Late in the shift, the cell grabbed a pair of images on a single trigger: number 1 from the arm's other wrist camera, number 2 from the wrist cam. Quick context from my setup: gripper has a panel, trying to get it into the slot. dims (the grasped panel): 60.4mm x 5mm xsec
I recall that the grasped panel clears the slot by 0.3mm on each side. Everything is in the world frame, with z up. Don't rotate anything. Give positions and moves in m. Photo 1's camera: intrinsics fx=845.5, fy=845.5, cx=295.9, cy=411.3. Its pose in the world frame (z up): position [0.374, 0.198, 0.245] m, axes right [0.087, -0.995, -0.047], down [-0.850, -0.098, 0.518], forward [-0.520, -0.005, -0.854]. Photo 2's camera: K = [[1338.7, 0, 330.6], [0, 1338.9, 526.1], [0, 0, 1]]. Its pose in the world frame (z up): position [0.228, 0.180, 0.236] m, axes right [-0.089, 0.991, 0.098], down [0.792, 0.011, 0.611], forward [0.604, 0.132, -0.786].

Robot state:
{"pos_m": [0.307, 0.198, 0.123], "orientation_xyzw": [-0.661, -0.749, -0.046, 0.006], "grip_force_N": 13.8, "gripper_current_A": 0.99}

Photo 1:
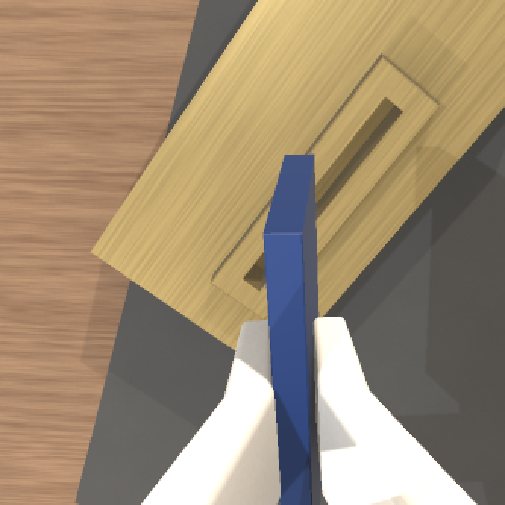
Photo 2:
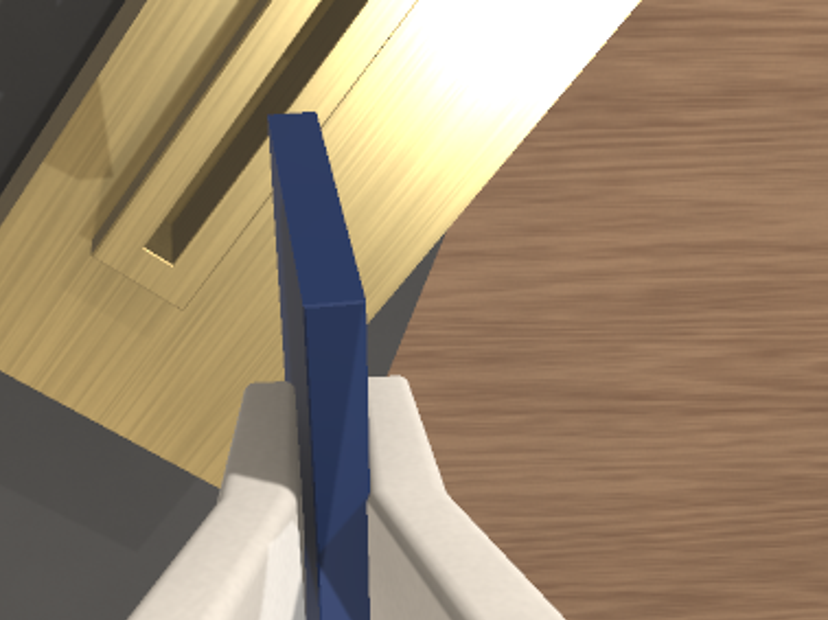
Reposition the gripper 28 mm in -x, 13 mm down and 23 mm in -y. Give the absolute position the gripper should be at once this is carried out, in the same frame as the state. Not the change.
[0.279, 0.175, 0.110]

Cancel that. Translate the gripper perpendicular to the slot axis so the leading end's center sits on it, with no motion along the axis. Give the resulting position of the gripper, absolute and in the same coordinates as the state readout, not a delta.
[0.306, 0.197, 0.123]

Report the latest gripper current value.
0.99 A
